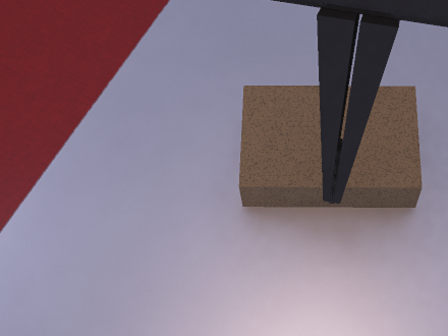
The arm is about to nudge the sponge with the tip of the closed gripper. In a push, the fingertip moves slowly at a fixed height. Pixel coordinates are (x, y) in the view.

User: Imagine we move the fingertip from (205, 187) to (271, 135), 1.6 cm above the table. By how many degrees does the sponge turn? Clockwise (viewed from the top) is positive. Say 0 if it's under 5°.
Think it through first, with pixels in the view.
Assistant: In the view, it goes mostly right.
The center of mass is at (329, 146).
The push's line passes above the center of mass.
Pushing right, above the center of mass, turns it clockwise.
Answer: 21
